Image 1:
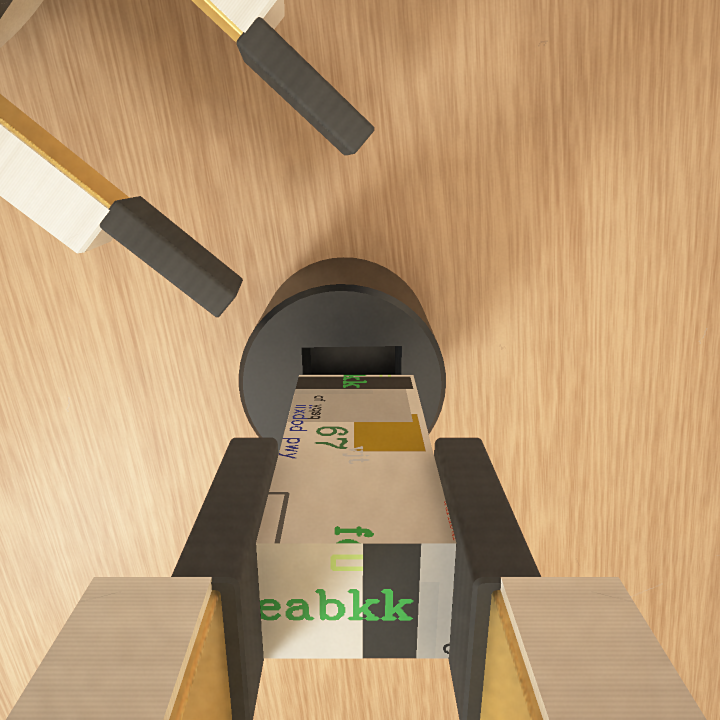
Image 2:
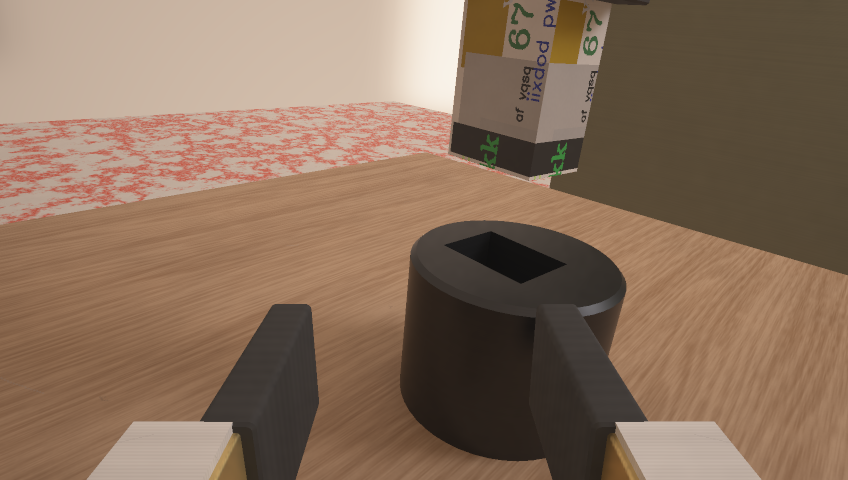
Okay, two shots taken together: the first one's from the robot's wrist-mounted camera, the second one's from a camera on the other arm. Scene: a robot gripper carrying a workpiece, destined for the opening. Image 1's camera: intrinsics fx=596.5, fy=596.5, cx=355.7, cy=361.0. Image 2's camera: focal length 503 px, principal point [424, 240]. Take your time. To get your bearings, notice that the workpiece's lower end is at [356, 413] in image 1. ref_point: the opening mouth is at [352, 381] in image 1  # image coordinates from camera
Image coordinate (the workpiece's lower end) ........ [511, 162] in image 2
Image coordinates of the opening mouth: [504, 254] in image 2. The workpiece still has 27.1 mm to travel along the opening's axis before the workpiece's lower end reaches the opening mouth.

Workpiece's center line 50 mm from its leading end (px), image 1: [356, 537]
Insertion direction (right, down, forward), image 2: [-0.09, 0.92, 0.39]
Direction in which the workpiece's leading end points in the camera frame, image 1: [0.00, -0.33, 0.94]
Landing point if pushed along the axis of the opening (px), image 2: [496, 254]

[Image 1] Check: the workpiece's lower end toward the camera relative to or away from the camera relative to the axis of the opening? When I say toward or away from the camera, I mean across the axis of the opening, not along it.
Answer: Toward

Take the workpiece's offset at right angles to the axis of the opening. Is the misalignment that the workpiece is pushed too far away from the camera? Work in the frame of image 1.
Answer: No
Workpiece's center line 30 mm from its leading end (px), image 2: [529, 42]

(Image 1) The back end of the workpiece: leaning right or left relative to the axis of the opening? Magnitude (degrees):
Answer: 0.0 degrees
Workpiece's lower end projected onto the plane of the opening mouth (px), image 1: [356, 375]
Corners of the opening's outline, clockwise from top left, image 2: [443, 245], [490, 231], [567, 264], [521, 283]
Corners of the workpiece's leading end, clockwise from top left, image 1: [299, 375], [413, 375], [410, 450], [301, 450]
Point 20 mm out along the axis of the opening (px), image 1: [351, 409]
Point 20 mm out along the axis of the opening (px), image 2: [515, 188]

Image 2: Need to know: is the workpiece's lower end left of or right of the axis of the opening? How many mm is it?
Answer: Left, 2 mm

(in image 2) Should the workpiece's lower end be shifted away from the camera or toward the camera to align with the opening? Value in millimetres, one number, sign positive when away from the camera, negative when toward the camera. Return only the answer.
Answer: 1

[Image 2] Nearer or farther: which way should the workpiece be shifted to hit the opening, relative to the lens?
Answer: Farther
